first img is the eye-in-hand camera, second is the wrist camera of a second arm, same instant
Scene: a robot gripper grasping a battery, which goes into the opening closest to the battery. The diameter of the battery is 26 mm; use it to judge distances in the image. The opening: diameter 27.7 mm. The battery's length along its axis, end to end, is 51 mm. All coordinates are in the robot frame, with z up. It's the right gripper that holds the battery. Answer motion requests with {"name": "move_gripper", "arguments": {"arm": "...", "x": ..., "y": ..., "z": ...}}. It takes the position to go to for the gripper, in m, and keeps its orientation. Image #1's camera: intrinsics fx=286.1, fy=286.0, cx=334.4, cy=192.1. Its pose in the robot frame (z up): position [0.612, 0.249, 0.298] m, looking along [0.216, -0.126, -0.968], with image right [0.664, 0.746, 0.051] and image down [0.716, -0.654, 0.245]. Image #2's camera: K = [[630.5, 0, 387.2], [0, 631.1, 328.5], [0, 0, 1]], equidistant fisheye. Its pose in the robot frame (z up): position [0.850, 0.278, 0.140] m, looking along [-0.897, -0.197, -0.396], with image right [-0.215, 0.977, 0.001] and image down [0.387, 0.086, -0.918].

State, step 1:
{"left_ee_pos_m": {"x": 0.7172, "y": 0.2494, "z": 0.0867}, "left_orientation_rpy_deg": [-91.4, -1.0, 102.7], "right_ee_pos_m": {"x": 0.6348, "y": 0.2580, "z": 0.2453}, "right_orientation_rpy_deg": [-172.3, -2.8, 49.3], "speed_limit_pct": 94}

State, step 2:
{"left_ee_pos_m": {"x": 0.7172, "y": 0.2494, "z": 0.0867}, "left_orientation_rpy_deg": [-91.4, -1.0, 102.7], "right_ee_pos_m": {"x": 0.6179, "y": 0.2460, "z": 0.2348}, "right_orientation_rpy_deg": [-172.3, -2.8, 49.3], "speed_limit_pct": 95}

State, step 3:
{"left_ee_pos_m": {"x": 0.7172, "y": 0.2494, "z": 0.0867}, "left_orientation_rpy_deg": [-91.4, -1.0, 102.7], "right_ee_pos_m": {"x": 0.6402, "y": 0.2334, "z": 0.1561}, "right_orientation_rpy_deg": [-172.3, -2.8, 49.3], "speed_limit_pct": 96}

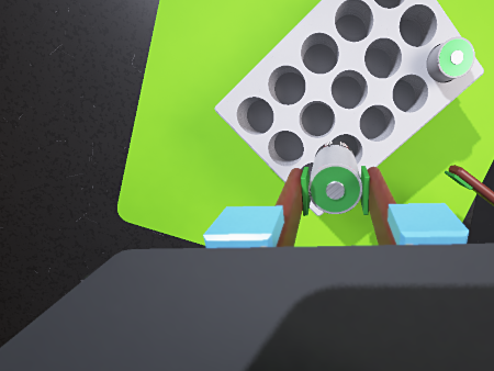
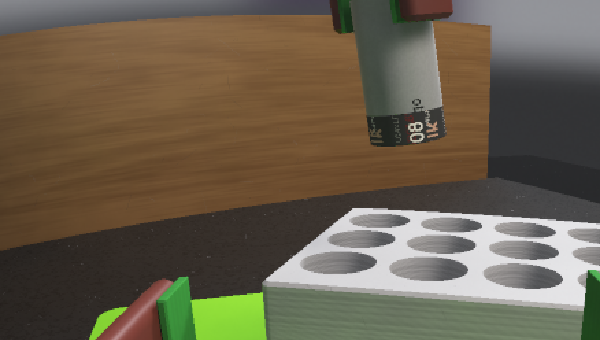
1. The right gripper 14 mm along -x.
{"name": "move_gripper", "arguments": {"arm": "right", "x": 0.6262, "y": 0.2334, "z": 0.1561}}
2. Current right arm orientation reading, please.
[-172.3, -2.8, 49.3]
